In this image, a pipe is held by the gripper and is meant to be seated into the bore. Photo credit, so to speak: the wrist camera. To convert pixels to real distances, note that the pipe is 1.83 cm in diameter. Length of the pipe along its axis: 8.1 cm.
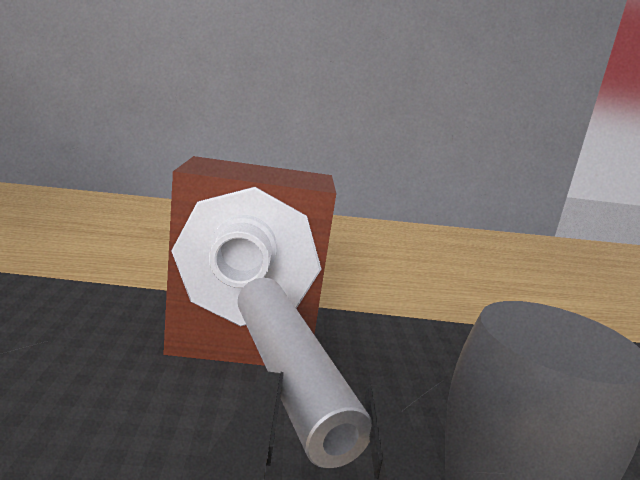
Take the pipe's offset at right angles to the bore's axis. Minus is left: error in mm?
12.5 mm
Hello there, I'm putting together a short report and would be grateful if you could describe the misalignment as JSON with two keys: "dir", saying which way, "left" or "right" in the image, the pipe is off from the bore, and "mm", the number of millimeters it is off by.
{"dir": "right", "mm": 12.5}
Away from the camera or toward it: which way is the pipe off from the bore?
away
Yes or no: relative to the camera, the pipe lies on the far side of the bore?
Yes
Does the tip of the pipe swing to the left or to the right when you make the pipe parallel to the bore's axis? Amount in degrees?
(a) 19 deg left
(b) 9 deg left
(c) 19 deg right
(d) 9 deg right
c
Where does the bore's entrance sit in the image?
[239, 260]
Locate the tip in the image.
[260, 299]
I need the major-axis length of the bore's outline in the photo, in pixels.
46
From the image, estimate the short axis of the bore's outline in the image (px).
42
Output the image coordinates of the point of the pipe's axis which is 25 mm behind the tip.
[278, 330]
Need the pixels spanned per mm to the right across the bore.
2.4
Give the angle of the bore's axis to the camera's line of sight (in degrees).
22
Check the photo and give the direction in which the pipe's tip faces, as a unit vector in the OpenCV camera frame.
[-0.36, -0.33, 0.87]
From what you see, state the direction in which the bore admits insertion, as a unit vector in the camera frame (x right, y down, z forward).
[-0.03, -0.32, 0.95]
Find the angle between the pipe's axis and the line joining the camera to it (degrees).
30
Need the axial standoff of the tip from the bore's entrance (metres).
0.0225
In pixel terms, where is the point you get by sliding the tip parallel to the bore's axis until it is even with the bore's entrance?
[265, 276]
